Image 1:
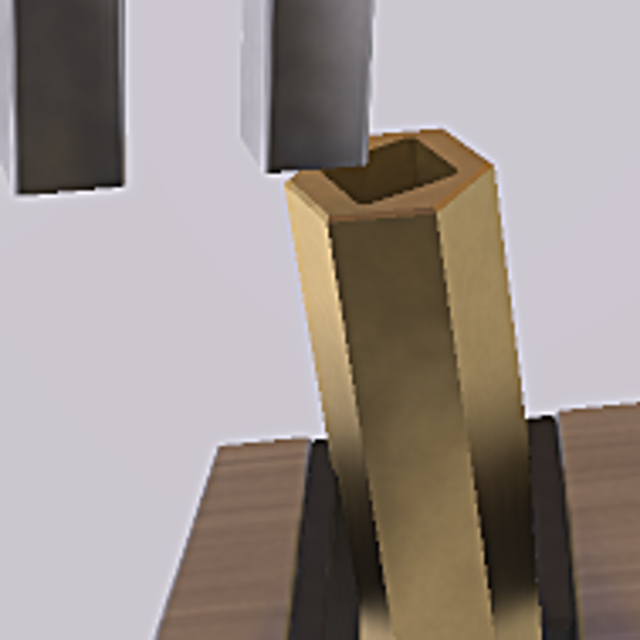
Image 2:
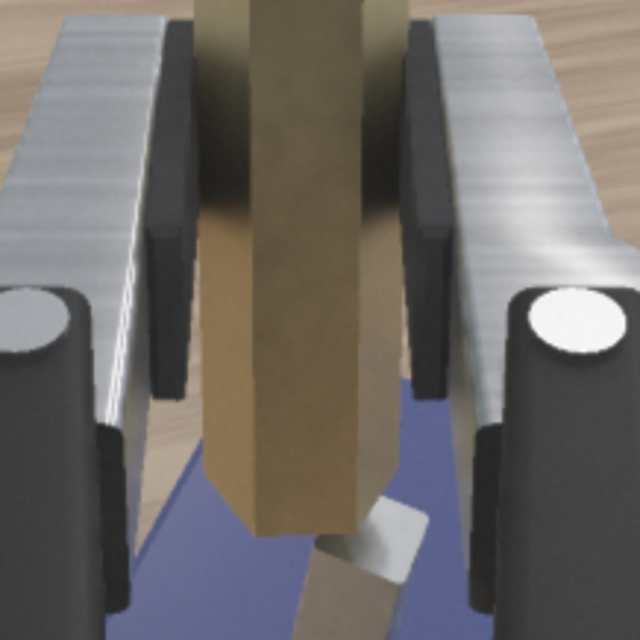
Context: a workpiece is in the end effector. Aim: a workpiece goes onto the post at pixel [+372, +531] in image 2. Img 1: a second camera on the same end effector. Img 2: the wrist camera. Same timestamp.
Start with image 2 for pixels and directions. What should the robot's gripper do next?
Tilt the workpiece's rear end 10.1° right, pivoting on its leading end. Roll it 7.8° counterclockwise, as seen from its rear end. Move the workpiece 5.4 mm right and 1.0 mm towards the camera. Then push it straight on.

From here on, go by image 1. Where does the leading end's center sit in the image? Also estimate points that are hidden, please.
[388, 170]

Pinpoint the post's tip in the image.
[302, 148]

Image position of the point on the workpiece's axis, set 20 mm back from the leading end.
[428, 447]

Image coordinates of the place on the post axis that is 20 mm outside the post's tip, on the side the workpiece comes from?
[295, 444]

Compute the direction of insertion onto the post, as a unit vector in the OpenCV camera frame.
[0.05, -0.94, -0.34]

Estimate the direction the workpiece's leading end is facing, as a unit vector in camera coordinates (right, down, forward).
[-0.12, -0.92, -0.38]

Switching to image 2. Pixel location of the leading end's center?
[301, 474]

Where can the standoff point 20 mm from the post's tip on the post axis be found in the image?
[431, 299]

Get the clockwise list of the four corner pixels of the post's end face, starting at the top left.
[342, 479], [430, 515], [403, 585], [311, 547]

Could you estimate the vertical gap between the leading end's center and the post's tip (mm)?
2.0

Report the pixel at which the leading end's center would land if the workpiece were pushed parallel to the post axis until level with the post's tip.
[296, 496]

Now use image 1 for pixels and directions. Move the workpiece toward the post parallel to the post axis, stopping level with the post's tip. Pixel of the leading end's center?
[389, 139]
